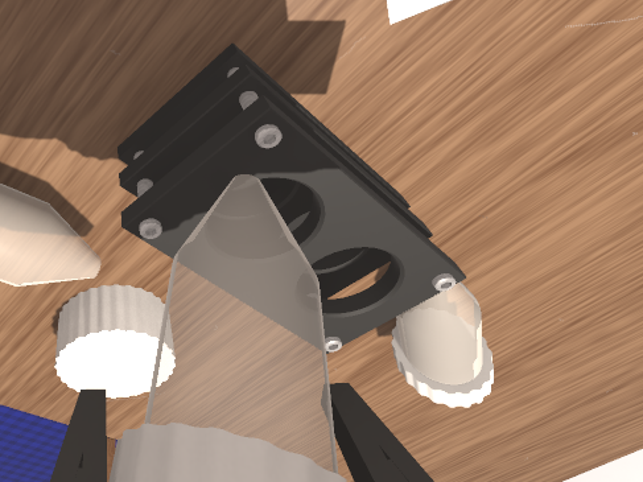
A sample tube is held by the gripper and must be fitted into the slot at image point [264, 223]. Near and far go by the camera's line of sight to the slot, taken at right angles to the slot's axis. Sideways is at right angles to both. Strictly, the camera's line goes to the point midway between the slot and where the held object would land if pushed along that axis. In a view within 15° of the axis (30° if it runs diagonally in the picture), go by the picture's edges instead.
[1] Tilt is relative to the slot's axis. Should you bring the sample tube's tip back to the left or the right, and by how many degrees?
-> The left, 18°
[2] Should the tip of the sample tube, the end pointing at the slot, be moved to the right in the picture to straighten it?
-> No
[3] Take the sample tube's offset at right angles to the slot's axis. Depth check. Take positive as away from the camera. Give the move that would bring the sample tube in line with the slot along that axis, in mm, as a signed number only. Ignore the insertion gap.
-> +23
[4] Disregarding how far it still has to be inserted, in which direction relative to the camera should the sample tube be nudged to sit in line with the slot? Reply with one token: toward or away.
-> away
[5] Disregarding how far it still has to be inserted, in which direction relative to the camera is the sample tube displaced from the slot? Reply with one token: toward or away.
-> toward
